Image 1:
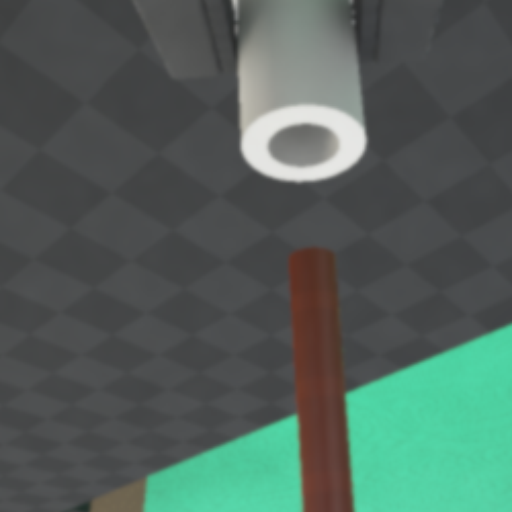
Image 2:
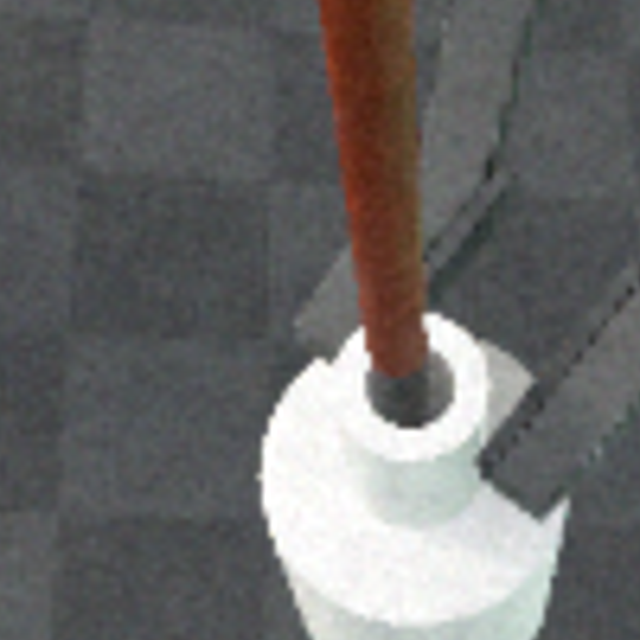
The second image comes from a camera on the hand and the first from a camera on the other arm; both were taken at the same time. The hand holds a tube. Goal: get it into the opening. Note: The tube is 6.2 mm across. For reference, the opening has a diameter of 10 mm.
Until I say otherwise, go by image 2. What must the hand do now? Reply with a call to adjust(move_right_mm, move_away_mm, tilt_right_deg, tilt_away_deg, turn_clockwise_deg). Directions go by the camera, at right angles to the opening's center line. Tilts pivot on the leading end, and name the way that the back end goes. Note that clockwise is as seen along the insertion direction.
adjust(1.1, 1.2, 0, 0, 0)
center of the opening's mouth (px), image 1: [303, 146]
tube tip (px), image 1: [312, 257]
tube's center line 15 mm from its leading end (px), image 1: [319, 366]
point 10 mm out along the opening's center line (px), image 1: [308, 211]
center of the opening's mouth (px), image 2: [410, 385]
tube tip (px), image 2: [397, 348]
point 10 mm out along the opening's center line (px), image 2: [408, 355]
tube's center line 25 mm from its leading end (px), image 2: [388, 254]
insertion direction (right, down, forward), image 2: [-0.04, 0.26, 0.97]
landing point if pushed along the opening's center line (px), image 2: [401, 396]
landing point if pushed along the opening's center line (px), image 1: [304, 153]
